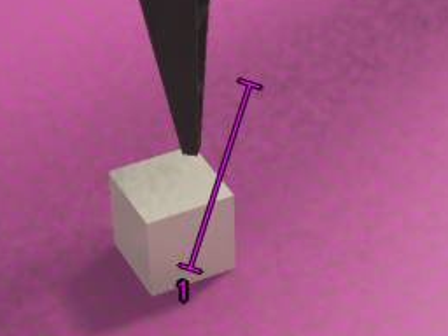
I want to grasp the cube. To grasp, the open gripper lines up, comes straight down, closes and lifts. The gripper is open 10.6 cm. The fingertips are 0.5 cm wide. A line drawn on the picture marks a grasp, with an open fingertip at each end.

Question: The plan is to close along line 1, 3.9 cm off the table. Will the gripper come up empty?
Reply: Yes
